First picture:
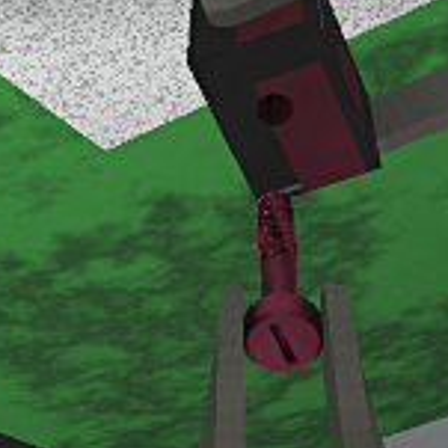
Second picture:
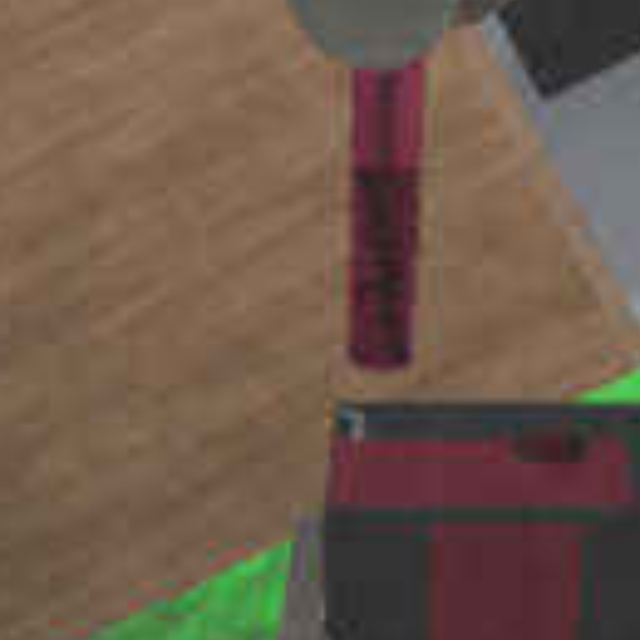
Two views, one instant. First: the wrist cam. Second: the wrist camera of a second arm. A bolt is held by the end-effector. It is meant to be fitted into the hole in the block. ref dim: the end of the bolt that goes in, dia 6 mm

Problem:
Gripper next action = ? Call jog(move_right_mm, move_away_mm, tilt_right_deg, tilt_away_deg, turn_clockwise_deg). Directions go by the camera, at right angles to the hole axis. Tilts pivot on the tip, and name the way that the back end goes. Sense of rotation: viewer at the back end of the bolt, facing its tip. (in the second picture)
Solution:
jog(14.1, -5.5, -2, 1, 0)
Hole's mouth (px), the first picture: (275, 109)
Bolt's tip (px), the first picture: (275, 204)
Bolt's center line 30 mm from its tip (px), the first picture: (282, 324)
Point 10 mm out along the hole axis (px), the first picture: (276, 144)
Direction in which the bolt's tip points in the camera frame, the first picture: [-0.01, -0.51, 0.86]
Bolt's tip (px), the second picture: (381, 358)
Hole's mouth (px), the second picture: (551, 448)
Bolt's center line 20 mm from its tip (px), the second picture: (387, 129)
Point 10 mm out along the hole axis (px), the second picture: (554, 334)
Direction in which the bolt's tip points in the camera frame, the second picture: [-0.04, 0.93, 0.35]
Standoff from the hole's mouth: 5.5 mm
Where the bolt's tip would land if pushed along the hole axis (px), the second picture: (381, 419)
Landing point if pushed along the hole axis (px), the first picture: (274, 184)
